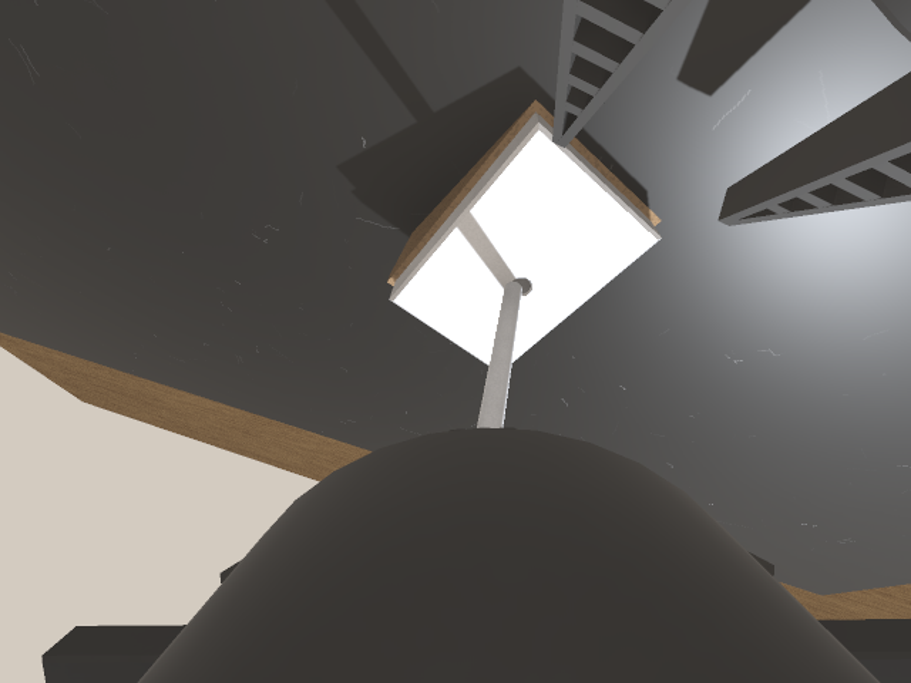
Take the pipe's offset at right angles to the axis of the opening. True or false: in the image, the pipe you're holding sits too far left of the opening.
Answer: True
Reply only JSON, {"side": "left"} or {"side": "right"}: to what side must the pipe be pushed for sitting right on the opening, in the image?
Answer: {"side": "right"}
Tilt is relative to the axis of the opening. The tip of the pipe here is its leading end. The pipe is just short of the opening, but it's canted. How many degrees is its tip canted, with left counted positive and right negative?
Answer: -6°
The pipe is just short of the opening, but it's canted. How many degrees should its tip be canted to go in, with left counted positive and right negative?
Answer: +6°
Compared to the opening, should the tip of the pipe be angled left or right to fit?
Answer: Left.
